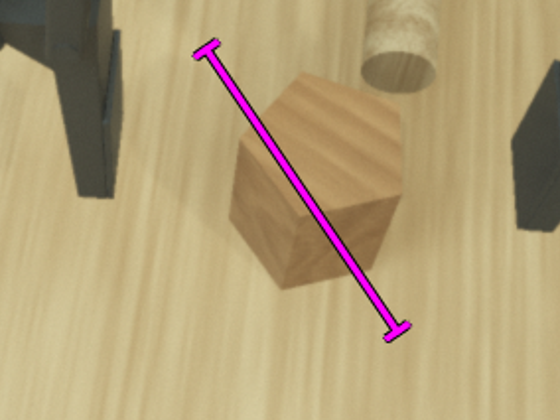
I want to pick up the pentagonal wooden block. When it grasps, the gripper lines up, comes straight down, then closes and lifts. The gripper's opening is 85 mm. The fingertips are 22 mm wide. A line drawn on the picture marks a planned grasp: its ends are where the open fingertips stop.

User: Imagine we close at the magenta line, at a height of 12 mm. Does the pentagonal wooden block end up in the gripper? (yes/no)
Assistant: yes
